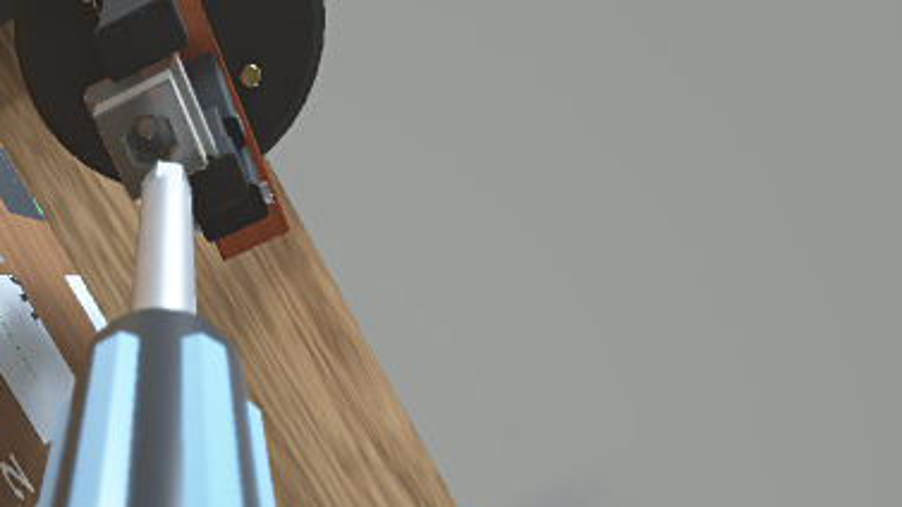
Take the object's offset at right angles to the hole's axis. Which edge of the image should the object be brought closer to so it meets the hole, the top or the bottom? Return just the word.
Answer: top
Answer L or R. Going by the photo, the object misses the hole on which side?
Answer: R
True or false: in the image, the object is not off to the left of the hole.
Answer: True
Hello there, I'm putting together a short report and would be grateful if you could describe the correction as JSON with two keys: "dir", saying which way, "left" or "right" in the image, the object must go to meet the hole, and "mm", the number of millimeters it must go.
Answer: {"dir": "left", "mm": 2.5}
